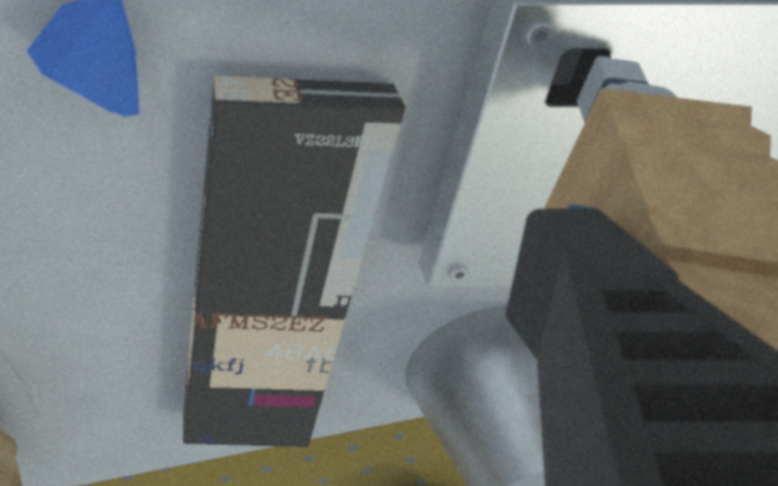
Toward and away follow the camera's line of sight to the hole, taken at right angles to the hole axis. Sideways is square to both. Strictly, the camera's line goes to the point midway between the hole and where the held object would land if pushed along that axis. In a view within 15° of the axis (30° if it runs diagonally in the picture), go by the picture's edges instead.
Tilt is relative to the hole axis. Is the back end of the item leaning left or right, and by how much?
Left, 13°

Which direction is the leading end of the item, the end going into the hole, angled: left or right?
right

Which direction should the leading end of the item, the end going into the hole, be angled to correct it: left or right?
left

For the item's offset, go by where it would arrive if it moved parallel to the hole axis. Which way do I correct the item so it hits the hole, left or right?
left

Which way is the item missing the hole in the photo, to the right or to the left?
It's missing it to the right.

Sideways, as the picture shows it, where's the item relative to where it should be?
Too far right
